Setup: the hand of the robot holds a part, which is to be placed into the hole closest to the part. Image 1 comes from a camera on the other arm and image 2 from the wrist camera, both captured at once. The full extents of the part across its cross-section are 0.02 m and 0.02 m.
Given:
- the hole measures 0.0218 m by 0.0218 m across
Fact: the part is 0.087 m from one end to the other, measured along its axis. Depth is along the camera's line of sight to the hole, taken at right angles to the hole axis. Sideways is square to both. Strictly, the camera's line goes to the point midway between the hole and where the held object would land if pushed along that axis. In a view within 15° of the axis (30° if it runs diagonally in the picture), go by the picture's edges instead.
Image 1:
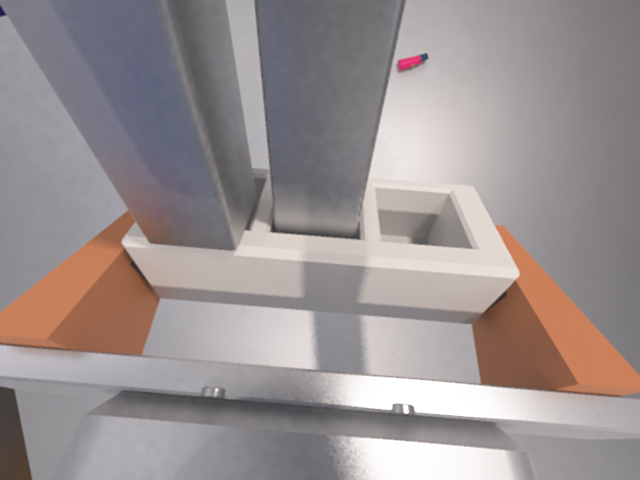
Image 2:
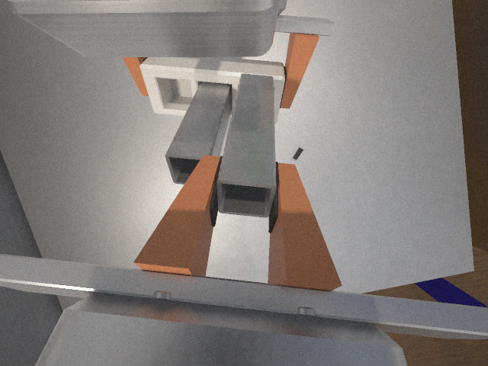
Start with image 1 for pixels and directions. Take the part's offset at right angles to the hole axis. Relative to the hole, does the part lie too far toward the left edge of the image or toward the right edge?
It lies too far toward the left edge.
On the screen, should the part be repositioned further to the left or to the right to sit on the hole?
It should be repositioned further to the right.
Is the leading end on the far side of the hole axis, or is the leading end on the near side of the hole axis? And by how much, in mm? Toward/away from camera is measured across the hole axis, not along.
Near side, 8 mm
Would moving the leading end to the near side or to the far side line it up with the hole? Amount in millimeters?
Far side, 8 mm
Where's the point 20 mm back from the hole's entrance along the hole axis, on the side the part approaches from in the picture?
(196, 119)
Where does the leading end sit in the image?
(207, 216)
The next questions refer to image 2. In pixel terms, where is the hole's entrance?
(255, 103)
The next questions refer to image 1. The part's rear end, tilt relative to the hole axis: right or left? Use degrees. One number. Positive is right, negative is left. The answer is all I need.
-0.8
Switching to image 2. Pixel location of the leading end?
(255, 91)
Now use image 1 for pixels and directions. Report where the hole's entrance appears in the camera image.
(217, 195)
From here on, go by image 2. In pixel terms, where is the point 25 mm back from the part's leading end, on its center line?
(253, 111)
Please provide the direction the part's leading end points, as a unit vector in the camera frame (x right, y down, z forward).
[0.08, -0.75, 0.66]
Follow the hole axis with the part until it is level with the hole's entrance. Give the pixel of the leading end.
(255, 90)
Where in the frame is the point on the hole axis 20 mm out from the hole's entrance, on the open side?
(253, 120)
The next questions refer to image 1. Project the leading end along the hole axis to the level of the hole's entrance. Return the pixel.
(207, 217)
